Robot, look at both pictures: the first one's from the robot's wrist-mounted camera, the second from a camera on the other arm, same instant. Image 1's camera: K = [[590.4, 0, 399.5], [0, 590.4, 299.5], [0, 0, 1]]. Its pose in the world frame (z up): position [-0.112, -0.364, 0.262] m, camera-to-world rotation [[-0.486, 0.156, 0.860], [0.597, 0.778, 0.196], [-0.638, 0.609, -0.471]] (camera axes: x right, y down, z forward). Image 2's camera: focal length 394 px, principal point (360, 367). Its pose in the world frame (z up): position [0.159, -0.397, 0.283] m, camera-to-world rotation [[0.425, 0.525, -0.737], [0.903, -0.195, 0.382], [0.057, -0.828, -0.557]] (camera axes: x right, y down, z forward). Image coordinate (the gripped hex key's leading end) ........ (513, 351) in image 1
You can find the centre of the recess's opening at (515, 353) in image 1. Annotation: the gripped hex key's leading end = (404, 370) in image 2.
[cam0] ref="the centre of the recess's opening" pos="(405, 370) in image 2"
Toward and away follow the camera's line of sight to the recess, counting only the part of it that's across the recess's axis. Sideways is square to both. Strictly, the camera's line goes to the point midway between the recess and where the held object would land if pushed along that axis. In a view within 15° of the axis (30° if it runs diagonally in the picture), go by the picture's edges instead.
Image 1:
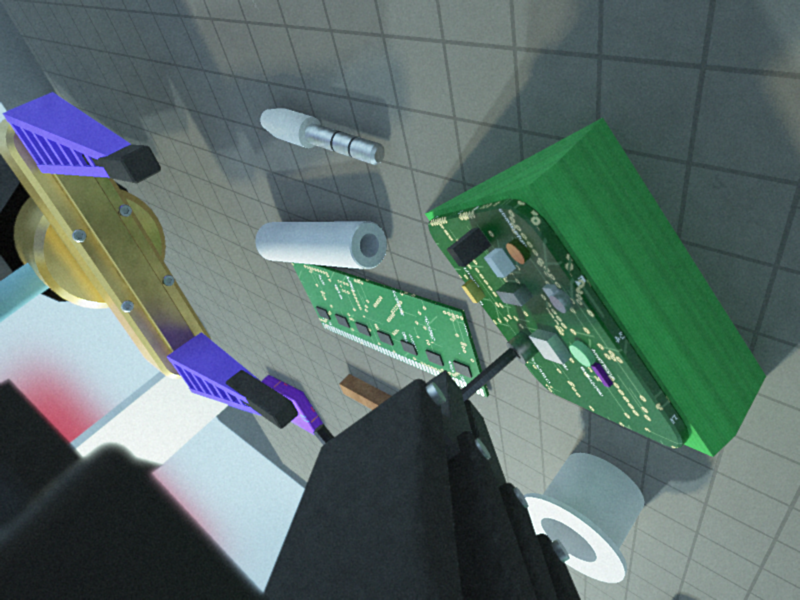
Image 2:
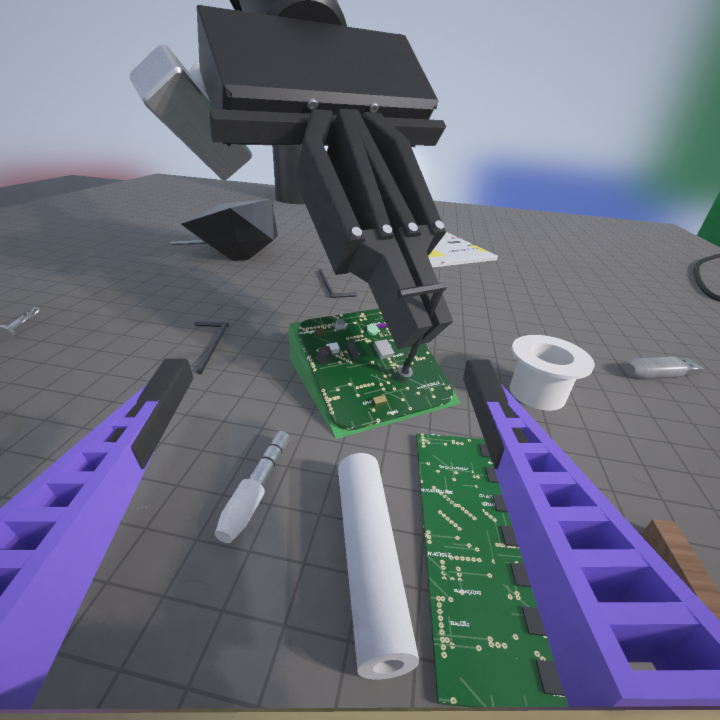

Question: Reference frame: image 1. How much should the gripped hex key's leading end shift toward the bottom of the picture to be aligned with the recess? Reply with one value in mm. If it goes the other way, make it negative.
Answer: 1
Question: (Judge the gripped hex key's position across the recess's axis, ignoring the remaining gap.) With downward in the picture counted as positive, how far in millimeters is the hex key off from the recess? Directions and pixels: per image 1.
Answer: -1 mm
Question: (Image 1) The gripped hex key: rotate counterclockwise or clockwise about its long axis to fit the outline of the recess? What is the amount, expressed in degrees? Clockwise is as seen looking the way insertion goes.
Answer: Hard to tell from this view: somewhere between 16.0° clockwise and 18.0° counterclockwise. A closer look or another angle would help.
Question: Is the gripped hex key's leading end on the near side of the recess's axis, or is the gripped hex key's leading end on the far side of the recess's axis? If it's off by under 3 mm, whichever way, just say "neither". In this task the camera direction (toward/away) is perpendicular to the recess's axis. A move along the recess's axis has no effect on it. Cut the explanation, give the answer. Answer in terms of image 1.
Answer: neither
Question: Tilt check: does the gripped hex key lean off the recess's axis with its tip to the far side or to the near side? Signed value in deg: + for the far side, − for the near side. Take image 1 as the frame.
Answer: 2.0
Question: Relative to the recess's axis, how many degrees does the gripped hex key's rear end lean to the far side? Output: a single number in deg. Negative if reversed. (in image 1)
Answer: -2.0
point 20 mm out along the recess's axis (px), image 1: (463, 398)
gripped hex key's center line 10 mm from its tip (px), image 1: (487, 374)
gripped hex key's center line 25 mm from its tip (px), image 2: (418, 338)
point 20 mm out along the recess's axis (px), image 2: (417, 346)
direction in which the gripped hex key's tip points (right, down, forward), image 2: [-0.18, 0.61, 0.77]
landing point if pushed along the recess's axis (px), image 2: (404, 371)
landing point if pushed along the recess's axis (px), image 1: (514, 351)
